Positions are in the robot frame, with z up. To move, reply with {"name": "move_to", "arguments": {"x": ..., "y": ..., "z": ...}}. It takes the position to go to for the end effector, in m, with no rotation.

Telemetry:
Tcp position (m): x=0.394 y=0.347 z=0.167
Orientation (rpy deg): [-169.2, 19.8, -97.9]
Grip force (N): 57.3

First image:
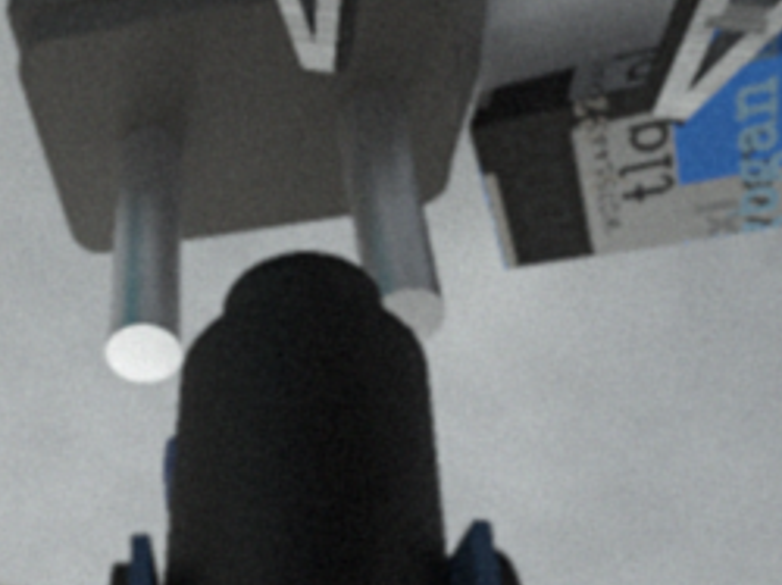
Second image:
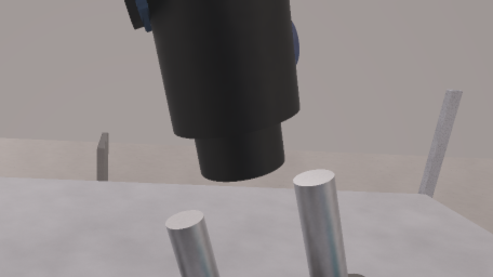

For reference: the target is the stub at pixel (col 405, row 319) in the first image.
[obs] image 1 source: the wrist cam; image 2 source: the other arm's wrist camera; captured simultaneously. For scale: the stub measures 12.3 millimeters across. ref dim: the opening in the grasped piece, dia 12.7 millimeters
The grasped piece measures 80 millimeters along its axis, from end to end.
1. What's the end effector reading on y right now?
0.347 m
